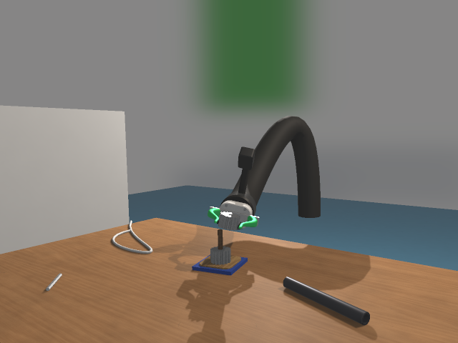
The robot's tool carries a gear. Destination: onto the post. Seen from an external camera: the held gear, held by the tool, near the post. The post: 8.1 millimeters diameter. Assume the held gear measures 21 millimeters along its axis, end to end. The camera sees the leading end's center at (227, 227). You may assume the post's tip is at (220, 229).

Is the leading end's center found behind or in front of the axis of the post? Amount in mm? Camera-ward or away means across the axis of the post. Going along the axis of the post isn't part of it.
Can't tell exactly from this view: probably between 9.0 mm in front and 18.0 mm behind. I'd look again from closer, or from another side.
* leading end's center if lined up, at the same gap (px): (220, 227)
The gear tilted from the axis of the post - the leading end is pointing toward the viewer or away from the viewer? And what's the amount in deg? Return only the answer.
away, 2°
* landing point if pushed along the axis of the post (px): (227, 229)
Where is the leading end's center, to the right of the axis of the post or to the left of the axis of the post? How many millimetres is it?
right, 12.6 mm
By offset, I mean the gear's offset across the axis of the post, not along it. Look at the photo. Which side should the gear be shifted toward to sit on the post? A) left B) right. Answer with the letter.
A
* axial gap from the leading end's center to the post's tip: 4.0 mm
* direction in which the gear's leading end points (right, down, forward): [-0.19, 0.98, 0.11]
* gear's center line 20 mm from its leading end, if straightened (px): (227, 215)
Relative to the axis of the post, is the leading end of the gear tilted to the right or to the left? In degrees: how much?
left, 12°
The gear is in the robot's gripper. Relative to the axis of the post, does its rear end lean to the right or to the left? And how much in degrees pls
right, 12°
